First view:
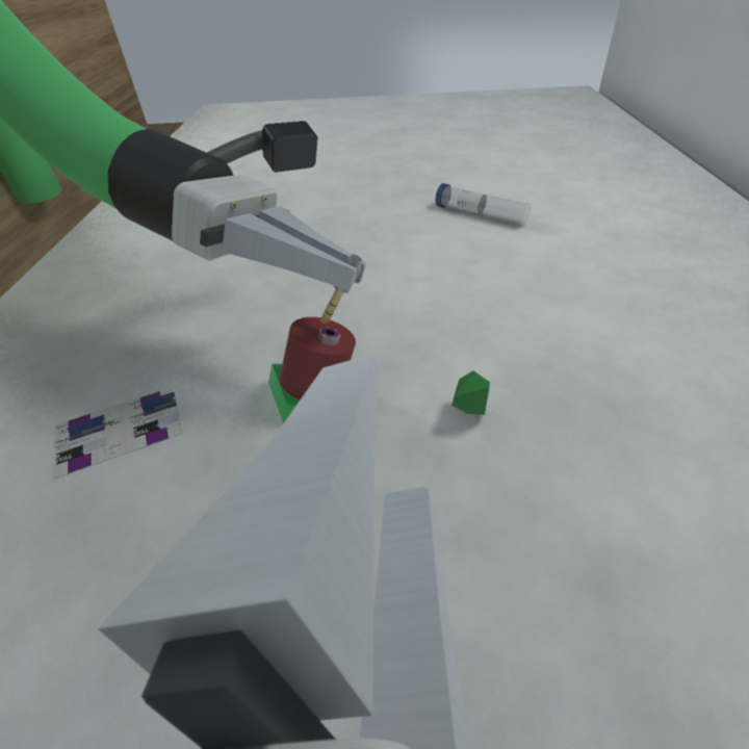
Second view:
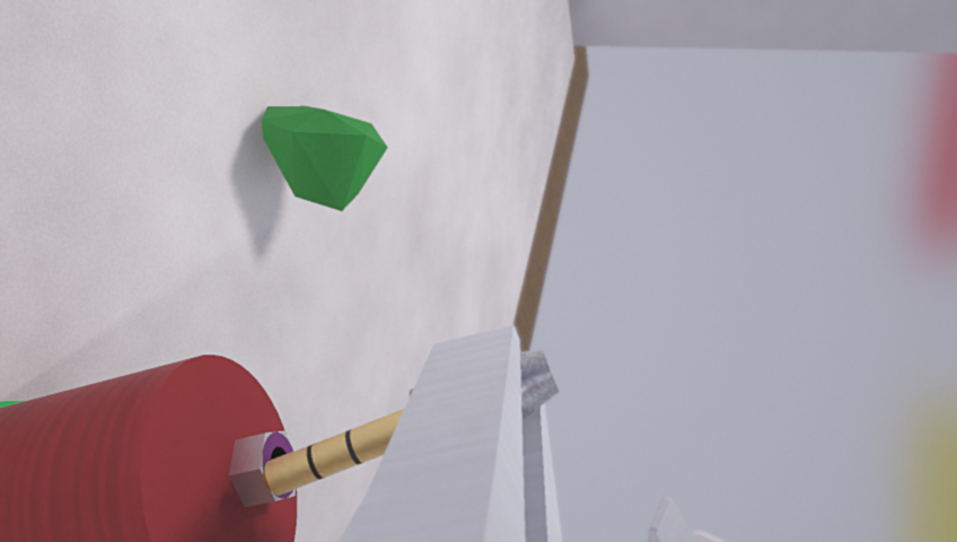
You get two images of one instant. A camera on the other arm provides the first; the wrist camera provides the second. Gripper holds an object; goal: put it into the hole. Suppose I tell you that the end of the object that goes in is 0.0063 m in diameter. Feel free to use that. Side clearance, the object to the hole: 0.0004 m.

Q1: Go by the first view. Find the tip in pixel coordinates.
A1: (323, 322)
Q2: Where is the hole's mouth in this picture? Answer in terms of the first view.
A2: (330, 332)
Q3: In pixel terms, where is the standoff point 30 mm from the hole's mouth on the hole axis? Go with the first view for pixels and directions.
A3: (340, 294)
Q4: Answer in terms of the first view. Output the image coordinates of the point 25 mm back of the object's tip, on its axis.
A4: (338, 293)
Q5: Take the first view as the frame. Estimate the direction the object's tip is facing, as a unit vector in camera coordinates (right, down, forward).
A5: [-0.45, 0.70, 0.55]
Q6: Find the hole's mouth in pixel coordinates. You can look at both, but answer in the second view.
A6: (280, 464)
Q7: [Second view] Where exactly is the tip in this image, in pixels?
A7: (269, 480)
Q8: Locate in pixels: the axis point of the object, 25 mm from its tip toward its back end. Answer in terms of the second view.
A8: (396, 430)
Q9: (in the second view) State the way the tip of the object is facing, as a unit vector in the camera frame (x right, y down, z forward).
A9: [-0.93, 0.37, 0.08]
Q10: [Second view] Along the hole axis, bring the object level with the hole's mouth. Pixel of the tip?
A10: (256, 482)
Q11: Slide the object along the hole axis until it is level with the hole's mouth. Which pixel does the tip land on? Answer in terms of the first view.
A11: (323, 325)
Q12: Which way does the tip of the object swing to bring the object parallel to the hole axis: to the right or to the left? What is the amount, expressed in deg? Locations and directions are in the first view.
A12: 11° right
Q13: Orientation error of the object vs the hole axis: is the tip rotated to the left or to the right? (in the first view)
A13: left
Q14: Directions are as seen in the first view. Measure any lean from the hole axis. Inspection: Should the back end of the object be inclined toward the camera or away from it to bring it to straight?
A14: The back end should be inclined 2° away from the camera.
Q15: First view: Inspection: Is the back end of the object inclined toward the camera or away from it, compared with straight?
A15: The back end is inclined 2° toward the camera.
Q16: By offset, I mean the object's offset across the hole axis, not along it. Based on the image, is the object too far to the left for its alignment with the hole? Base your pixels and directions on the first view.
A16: Yes
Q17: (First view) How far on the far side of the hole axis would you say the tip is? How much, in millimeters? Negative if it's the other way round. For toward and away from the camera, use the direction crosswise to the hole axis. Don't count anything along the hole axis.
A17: 7
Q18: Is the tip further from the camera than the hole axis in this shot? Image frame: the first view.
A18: yes
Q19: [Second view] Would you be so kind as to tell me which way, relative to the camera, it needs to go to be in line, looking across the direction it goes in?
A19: Away from the camera
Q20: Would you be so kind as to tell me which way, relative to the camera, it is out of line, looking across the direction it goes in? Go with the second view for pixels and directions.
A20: Toward the camera
